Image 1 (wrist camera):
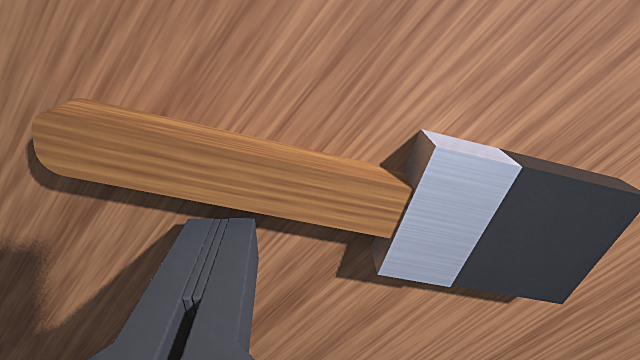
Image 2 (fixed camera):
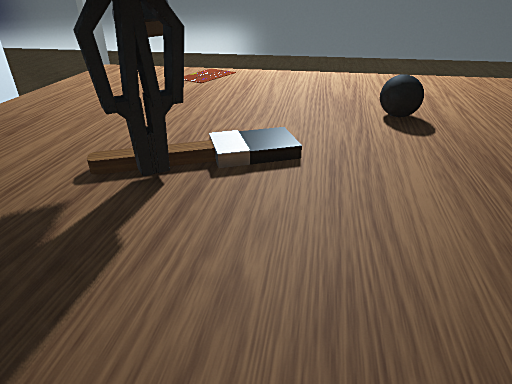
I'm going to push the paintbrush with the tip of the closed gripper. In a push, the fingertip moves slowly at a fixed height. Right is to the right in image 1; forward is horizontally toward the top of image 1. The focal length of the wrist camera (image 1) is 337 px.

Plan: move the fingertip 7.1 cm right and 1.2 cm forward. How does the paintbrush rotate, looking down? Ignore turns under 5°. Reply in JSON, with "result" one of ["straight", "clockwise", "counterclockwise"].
{"result": "straight"}

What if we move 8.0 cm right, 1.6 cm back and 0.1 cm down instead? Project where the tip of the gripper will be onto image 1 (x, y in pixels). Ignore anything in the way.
[458, 269]

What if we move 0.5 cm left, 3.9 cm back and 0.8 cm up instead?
[220, 342]

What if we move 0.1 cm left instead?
[221, 240]
